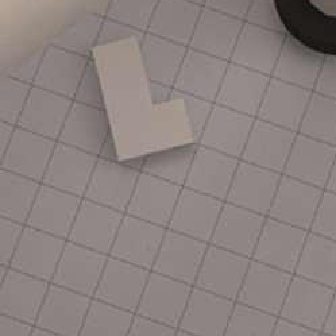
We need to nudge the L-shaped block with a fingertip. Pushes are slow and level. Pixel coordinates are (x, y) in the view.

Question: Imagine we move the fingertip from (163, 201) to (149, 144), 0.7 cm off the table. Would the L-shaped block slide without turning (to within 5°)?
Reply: Yes
